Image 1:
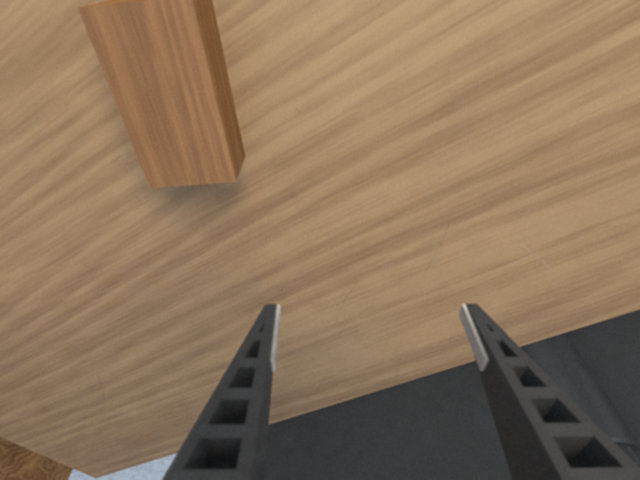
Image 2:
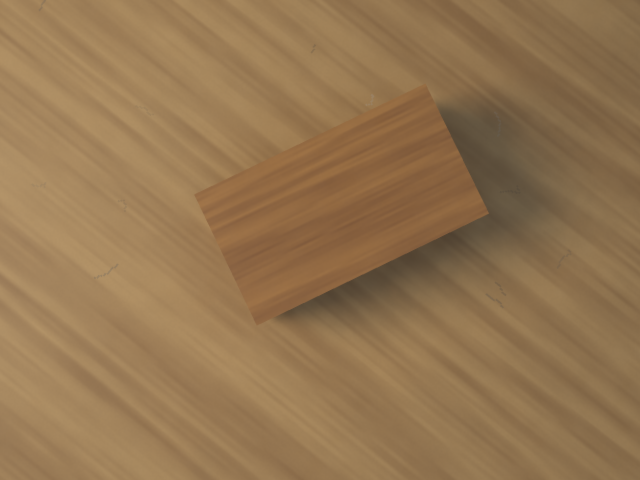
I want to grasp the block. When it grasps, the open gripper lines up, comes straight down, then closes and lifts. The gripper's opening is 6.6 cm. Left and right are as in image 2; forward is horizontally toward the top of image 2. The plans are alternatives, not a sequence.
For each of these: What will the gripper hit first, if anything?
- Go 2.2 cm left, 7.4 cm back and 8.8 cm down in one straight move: The block
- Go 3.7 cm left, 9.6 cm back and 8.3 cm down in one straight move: The block
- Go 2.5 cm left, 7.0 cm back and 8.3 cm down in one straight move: The block
